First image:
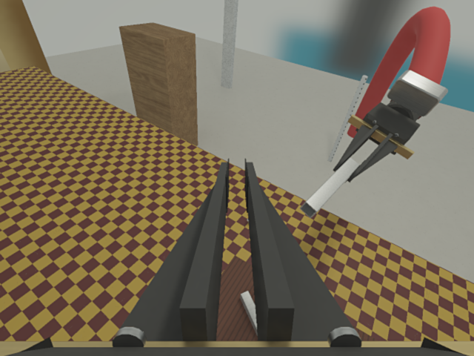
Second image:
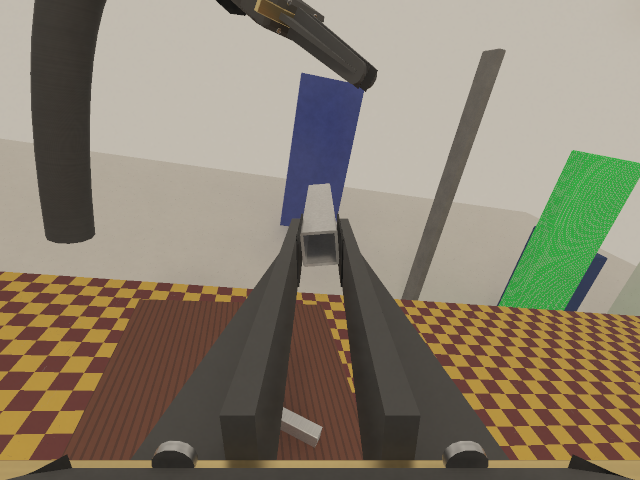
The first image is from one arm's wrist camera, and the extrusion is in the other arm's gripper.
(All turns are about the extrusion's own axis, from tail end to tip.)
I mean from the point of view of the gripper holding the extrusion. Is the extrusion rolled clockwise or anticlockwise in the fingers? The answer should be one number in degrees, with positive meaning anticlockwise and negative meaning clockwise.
+4.6
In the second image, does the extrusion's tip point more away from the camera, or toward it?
Away
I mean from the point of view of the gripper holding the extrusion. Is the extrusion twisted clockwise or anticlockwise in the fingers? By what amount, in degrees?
Anticlockwise, 4.6°
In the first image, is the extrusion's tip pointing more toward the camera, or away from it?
Toward
